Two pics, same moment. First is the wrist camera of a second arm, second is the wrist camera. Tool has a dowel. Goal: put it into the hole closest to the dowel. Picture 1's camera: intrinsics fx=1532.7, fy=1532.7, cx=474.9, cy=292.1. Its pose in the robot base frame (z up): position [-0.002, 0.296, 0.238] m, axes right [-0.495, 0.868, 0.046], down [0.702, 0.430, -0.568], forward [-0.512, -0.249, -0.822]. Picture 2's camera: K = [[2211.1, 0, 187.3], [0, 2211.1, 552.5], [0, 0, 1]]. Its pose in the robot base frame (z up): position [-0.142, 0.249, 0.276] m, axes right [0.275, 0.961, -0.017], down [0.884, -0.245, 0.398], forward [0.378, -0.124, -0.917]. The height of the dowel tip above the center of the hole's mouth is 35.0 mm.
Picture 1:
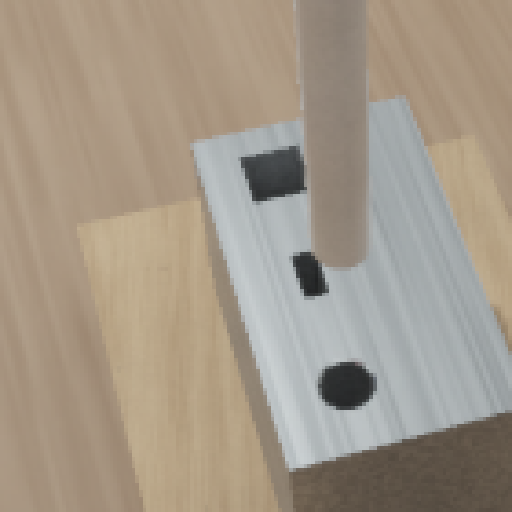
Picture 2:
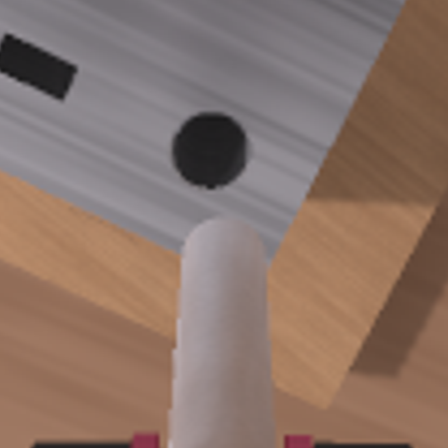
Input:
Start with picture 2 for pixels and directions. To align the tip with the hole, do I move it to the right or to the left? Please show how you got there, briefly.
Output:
Tip at [223, 257], hole at [210, 152]
Gap along the axis ≈ 35.0 mm
Pushed straight in, it lands at [224, 162]
Its miss has a component of 14.0 px to the right
Scale that way ≈ 9.89 px/mm
Offset = 14.0 / 9.89 = 1.4 mm
Answer: left
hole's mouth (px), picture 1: [346, 384]
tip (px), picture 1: [341, 244]
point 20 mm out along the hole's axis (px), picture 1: [343, 303]
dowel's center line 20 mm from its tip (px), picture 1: [336, 135]
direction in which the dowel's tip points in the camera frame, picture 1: [-0.05, 0.57, 0.82]
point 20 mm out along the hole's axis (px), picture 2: [209, 201]
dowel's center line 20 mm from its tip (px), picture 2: [223, 328]
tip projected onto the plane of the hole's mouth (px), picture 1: [347, 395]
